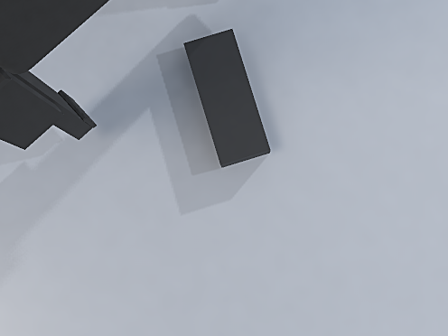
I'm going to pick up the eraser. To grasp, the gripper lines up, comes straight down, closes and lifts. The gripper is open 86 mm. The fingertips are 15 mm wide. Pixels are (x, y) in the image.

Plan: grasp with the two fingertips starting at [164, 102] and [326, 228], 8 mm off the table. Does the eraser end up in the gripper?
No.
